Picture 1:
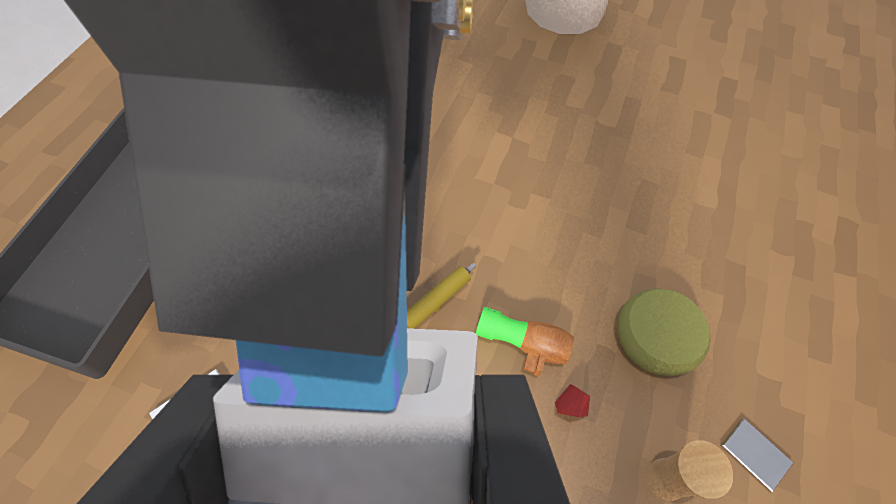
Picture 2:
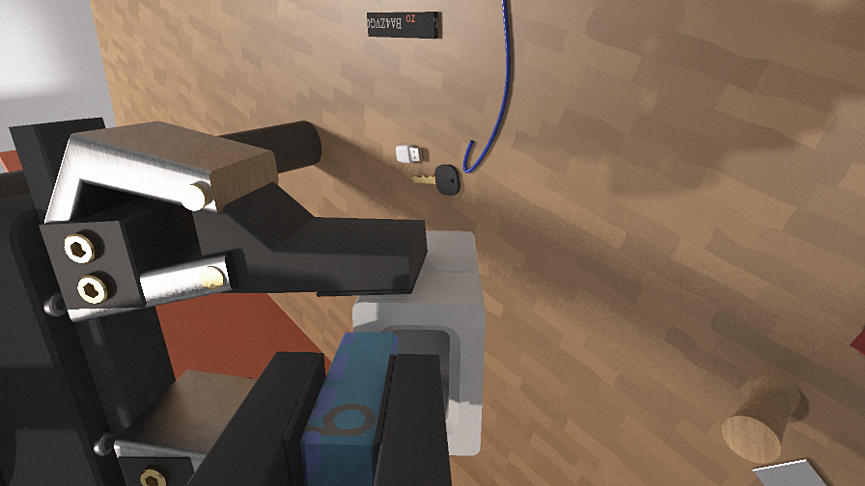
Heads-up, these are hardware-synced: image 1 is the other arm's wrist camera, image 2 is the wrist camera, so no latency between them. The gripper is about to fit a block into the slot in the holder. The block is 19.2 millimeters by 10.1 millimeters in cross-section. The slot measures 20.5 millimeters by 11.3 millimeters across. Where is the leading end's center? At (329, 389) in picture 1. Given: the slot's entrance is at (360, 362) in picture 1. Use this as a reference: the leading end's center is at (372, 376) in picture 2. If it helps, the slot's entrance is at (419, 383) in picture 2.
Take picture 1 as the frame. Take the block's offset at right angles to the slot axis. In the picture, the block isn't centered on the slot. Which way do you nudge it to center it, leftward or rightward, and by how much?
Rightward, 4.3 mm

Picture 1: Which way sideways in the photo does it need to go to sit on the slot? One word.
right

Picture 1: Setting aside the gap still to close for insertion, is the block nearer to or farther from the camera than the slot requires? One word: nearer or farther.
nearer

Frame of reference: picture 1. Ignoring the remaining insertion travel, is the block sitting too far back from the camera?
No.
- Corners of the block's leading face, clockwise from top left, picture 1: (276, 368), (403, 375), (390, 412), (248, 404)
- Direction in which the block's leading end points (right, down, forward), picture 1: [-0.01, 0.95, 0.30]
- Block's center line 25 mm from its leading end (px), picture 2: (346, 477)
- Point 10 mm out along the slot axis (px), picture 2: (415, 417)
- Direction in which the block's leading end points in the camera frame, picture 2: [0.03, -0.32, 0.95]
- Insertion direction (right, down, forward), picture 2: [0.03, -0.32, 0.95]
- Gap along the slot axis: 0.8 mm
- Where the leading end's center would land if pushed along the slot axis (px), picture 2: (373, 373)
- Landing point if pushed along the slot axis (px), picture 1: (330, 394)
